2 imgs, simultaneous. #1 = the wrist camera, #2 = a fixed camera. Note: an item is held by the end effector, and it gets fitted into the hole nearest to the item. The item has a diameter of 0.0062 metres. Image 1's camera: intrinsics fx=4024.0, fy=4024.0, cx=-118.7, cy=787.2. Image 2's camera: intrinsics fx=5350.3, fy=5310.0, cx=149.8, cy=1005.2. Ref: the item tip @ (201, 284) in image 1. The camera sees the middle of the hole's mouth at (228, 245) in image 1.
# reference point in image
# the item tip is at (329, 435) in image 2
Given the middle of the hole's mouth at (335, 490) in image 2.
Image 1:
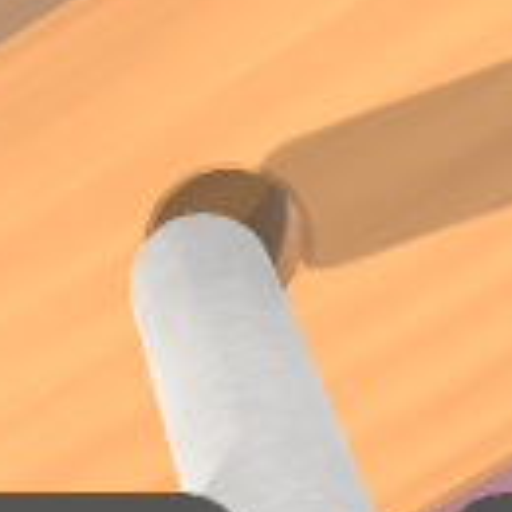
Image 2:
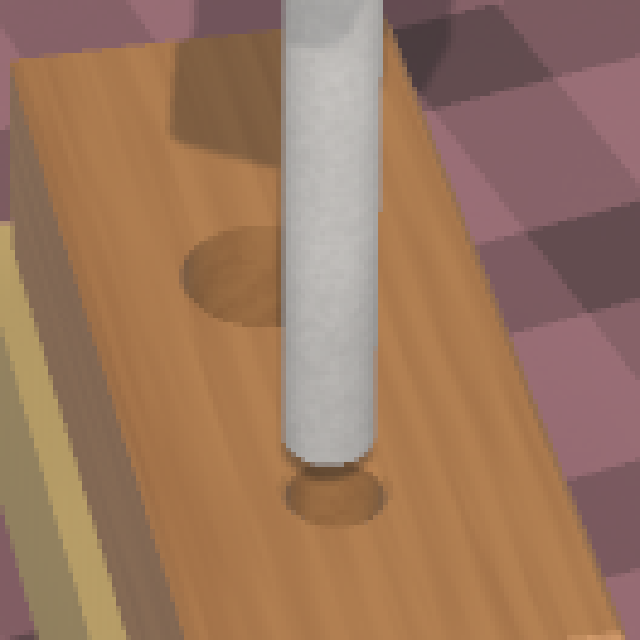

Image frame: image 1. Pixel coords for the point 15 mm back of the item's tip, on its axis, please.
(234, 382)
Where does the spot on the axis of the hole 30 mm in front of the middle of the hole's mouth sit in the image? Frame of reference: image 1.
(297, 467)
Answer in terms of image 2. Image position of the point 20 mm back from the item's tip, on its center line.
(331, 194)
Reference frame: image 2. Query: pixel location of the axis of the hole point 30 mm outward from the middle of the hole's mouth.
(351, 136)
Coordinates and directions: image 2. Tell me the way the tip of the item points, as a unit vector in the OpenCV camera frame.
[0.02, 0.69, 0.72]
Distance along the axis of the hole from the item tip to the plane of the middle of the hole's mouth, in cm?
0.62 cm
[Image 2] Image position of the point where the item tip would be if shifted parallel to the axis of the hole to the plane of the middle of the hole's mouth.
(325, 505)
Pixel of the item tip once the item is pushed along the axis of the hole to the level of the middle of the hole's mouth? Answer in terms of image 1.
(190, 244)
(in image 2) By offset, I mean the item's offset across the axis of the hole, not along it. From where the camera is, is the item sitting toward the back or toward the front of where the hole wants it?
front
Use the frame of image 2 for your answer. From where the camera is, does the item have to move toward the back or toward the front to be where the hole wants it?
back
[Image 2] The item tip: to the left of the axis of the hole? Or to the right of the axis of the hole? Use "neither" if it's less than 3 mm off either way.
neither
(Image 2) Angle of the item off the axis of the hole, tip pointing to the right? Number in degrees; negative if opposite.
1.5
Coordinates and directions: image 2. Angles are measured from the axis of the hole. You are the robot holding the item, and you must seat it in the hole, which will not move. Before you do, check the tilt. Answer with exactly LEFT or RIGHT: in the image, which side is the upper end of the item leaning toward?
LEFT
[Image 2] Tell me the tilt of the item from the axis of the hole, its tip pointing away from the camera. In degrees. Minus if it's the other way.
-0.9
